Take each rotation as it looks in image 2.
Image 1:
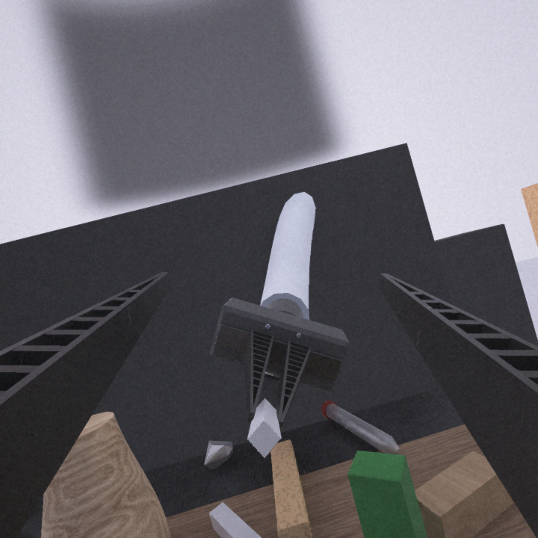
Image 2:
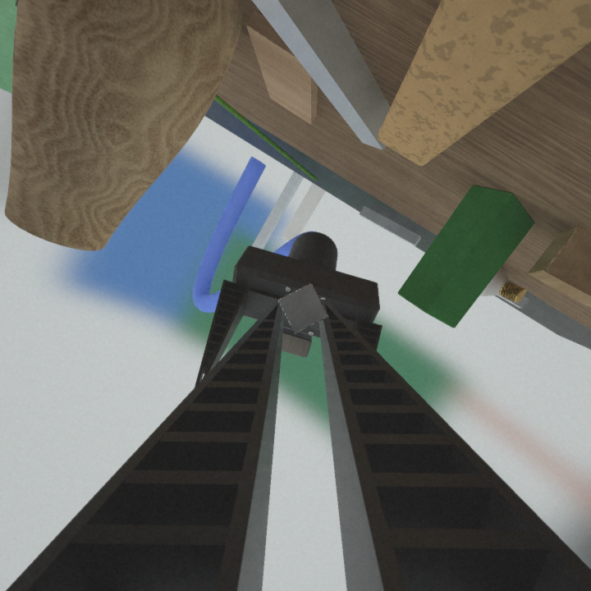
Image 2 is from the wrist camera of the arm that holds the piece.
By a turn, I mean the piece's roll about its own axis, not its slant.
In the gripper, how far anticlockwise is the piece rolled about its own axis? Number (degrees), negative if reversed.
27
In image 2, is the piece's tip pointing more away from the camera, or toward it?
away
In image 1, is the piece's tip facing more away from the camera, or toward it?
toward
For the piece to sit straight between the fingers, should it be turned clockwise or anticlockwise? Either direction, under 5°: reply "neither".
clockwise
